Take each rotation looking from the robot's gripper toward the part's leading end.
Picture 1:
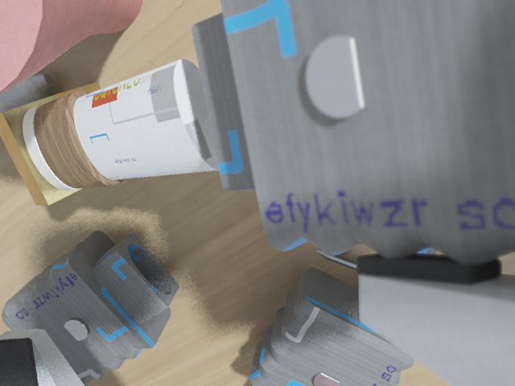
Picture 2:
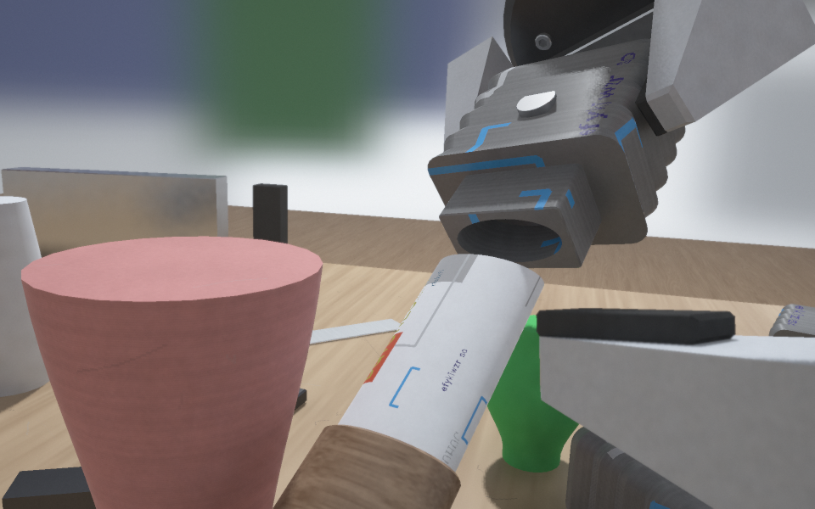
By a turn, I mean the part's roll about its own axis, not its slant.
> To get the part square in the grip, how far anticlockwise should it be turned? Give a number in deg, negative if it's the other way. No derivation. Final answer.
-15
